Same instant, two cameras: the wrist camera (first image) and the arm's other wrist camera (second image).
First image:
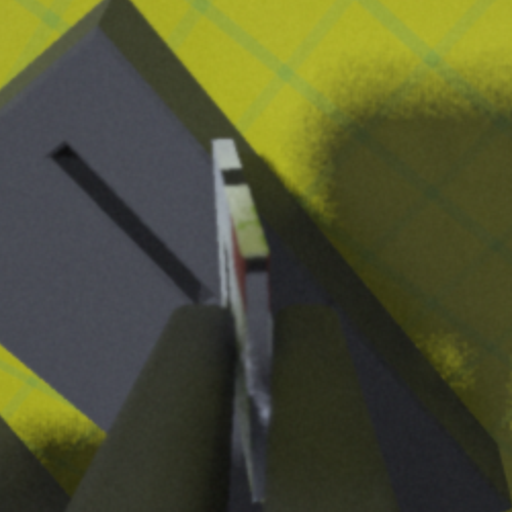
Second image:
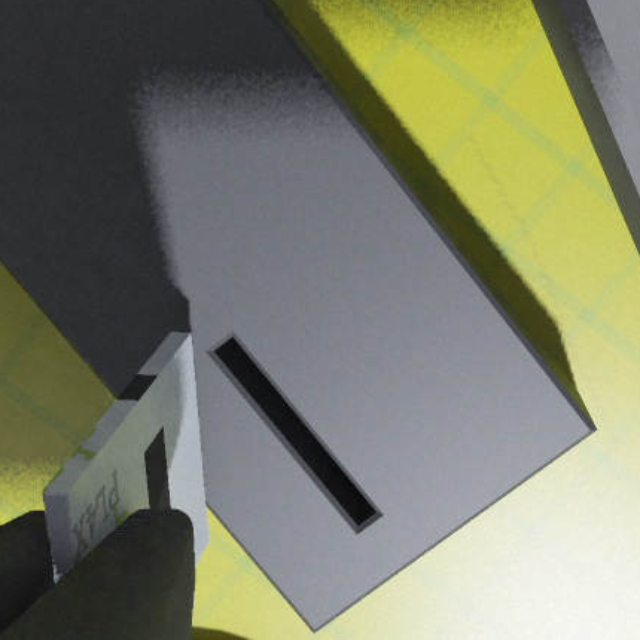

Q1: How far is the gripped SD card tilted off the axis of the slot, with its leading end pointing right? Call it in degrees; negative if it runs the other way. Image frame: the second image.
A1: 5

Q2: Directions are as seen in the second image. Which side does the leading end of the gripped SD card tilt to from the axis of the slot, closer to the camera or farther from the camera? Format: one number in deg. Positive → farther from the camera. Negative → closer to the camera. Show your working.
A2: Leading end at (191, 438)
10 mm back along its center line: (160, 487)
If it were straight, that would be at (174, 473)
The difference has a component of 18.6 px farther from the camera
At about 9.85 px/mm, that's 18.6 / 9.85 = 1.9 mm
Its rear end leans asin(1.9 / 10) = 11° that way, so its leading end points closer to the camera
=> -11

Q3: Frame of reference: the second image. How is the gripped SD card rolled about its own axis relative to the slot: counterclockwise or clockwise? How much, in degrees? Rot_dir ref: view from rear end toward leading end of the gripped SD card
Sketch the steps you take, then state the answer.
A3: Across its leading end, its midline runs from (181, 438) to (200, 439)
Matched to the slot, that would run from (183, 443) to (198, 433)
So it's rolled about 37° clockwise
=> 37 degrees clockwise

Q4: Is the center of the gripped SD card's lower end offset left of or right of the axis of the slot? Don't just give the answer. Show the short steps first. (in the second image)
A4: Leading end at (191, 438), slot at (295, 434)
Gap along the axis ≈ 2.0 mm
Pushed straight in, it lands at (194, 432)
Its miss has a component of 96.8 px left
Scale that way ≈ 9.53 px/mm
Offset = 96.8 / 9.53 = 10.2 mm
=> Left
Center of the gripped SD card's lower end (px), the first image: (227, 244)
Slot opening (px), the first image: (135, 233)
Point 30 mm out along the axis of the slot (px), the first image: (88, 402)
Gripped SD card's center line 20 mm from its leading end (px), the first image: (245, 323)
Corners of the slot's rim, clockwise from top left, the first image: (49, 159), (65, 146), (213, 298), (197, 309)
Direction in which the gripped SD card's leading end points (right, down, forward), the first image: [-0.15, -0.51, 0.85]
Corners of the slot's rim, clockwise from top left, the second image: (212, 352), (232, 337), (376, 514), (357, 528)
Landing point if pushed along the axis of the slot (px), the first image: (229, 236)
